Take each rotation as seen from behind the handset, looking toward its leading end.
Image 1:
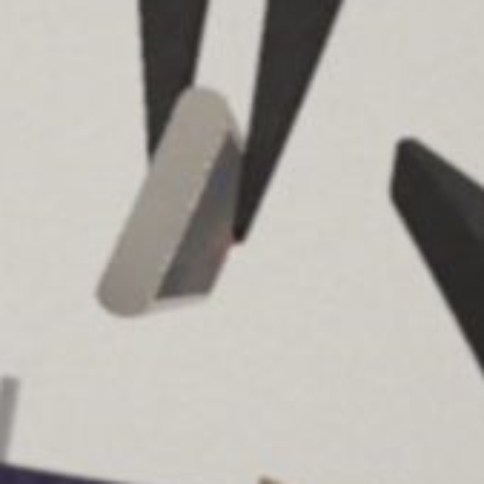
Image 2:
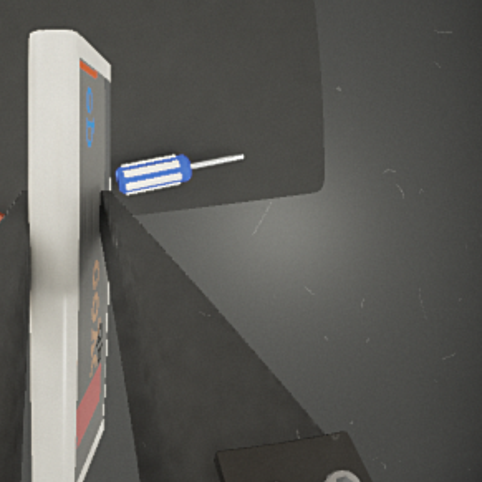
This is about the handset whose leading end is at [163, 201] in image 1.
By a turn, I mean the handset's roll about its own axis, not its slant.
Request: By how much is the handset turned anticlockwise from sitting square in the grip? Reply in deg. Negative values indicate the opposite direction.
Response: 17
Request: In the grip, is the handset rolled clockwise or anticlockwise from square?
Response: Anticlockwise
